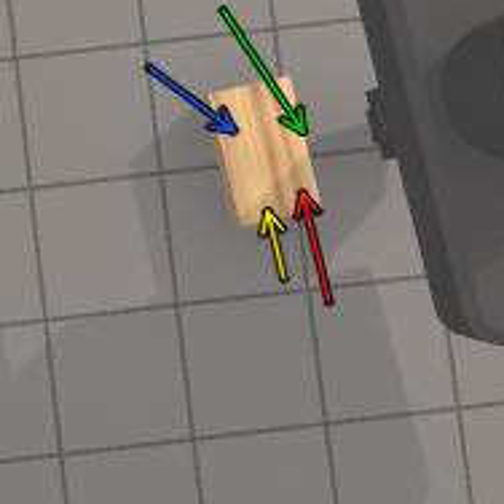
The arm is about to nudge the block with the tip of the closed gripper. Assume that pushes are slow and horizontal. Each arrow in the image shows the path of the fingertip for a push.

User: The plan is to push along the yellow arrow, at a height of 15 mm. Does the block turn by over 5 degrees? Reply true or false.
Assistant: false
